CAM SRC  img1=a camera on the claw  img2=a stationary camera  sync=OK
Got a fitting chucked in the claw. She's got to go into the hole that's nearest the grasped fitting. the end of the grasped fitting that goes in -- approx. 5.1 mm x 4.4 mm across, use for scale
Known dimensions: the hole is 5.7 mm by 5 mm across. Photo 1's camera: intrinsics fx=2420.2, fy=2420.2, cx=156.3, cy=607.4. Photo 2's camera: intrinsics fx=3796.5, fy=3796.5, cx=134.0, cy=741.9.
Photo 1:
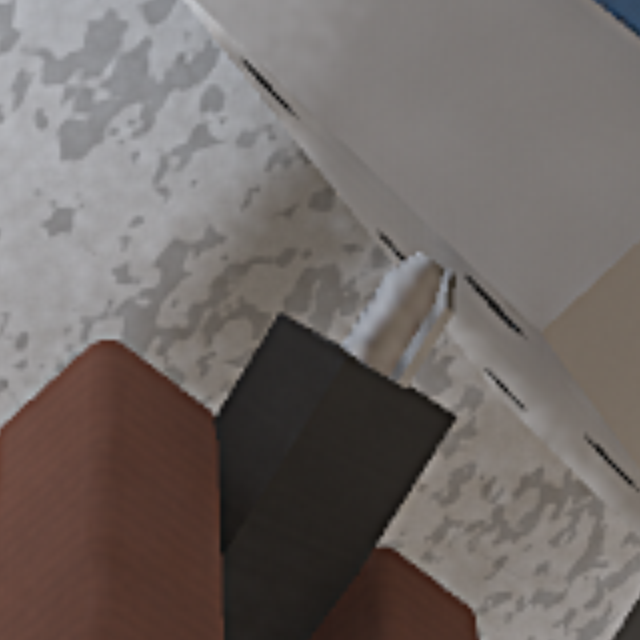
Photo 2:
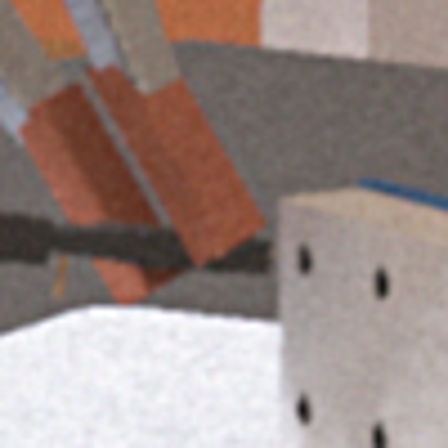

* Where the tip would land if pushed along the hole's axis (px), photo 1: (450, 247)
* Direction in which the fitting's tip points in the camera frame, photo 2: [0.75, -0.04, 0.66]
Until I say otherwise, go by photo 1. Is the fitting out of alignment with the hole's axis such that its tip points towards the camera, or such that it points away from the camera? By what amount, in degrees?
Towards, 3.7 degrees
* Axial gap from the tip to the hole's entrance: 1.3 mm
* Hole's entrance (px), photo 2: (304, 260)
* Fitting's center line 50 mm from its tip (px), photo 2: (59, 240)
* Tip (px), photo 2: (276, 254)
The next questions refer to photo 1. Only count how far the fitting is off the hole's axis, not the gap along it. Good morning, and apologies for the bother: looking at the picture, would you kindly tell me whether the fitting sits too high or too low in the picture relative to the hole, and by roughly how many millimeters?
Too high, by 4.4 mm
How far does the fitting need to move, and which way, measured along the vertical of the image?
4.4 mm toward the bottom
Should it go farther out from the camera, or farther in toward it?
Farther out from the camera, 6.0 mm.
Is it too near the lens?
Yes
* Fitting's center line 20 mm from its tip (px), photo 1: (264, 535)
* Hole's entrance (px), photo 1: (492, 304)
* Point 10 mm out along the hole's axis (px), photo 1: (377, 411)
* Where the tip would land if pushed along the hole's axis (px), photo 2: (282, 254)
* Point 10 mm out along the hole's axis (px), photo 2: (255, 266)
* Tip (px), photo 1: (434, 262)
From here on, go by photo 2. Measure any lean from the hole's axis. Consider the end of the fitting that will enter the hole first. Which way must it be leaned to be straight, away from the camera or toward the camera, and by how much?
Toward the camera, 13.7°
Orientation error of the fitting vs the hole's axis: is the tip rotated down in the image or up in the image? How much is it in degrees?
Down, 7.4 degrees
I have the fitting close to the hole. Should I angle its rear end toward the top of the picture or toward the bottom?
Bottom
